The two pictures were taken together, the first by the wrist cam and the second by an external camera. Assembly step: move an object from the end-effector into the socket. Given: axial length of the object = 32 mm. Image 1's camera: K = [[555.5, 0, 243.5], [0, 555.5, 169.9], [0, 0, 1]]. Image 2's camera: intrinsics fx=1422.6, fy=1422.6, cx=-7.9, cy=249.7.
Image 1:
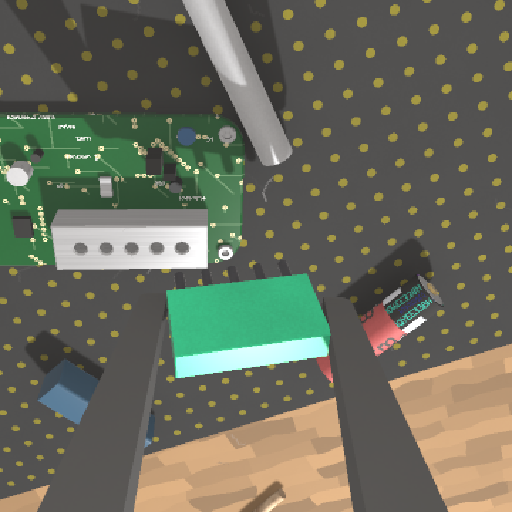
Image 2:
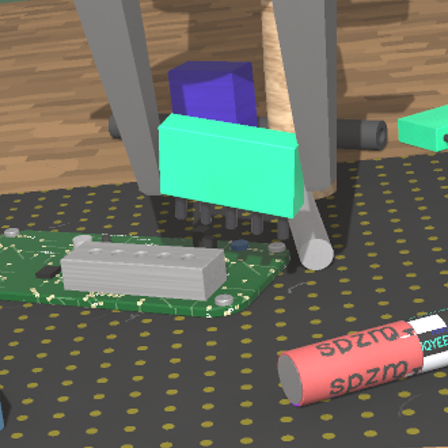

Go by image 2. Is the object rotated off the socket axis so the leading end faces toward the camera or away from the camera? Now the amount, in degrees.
away, 11°
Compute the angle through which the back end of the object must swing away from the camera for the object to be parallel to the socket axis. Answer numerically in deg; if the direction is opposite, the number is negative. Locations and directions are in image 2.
11
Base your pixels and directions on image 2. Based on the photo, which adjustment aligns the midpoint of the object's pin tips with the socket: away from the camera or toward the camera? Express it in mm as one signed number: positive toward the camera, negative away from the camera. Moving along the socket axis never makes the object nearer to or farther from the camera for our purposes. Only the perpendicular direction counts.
-14.6
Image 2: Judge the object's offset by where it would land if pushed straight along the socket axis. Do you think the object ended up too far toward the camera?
Yes
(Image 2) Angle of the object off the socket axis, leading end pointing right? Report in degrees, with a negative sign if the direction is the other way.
-4
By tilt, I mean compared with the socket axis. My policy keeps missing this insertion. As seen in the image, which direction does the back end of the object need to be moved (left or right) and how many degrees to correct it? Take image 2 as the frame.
Left, 4 degrees
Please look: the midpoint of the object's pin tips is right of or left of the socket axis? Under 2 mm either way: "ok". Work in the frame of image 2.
right
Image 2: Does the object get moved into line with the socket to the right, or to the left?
left
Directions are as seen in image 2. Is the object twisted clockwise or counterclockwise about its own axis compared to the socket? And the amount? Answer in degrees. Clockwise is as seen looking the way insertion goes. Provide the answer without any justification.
0°
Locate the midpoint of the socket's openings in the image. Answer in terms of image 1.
(131, 248)
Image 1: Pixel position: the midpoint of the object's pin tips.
(231, 269)
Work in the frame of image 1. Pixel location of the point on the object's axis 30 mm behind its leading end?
(253, 350)
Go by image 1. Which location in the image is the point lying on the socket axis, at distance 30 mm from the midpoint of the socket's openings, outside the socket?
(117, 311)
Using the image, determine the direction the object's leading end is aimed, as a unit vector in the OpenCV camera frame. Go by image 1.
[-0.21, -0.56, 0.80]
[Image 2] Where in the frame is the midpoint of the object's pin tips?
(231, 226)
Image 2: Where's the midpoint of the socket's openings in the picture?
(140, 254)
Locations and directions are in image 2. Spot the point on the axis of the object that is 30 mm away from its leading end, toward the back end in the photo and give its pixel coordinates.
(230, 136)
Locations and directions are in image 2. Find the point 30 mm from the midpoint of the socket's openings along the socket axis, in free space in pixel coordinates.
(129, 162)
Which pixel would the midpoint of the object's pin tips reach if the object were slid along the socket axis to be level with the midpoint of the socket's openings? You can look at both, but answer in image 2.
(234, 260)
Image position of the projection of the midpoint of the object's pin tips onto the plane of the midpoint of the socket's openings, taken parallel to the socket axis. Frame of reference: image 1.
(230, 249)
